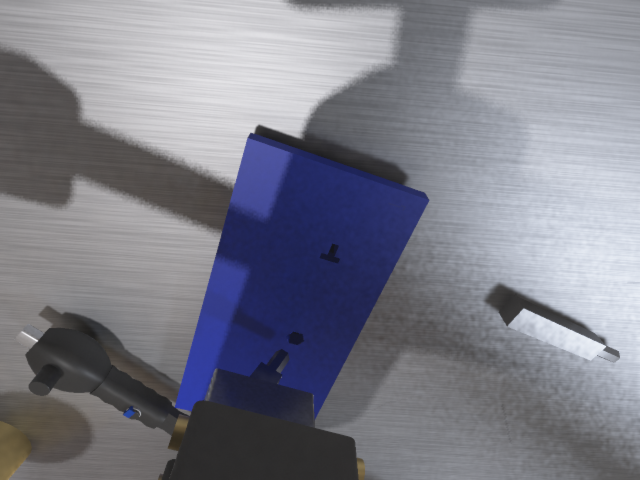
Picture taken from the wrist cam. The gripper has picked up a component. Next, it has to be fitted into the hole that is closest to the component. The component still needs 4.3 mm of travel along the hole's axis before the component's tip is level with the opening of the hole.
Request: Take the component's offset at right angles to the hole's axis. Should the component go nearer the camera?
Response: Yes

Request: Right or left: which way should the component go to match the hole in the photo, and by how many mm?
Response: Right, 3.0 mm

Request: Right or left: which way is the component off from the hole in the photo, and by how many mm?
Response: Left, 3.0 mm

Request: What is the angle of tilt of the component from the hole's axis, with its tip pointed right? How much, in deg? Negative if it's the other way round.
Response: 21

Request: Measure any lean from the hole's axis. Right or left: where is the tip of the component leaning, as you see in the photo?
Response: right

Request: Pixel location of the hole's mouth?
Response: x=295, y=338

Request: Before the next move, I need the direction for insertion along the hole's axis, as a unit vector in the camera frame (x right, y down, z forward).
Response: [0.00, -0.48, 0.88]

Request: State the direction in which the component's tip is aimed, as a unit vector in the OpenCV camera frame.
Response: [0.35, -0.37, 0.86]

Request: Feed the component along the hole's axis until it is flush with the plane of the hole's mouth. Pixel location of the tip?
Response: x=284, y=344

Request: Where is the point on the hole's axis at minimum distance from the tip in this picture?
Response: x=294, y=349
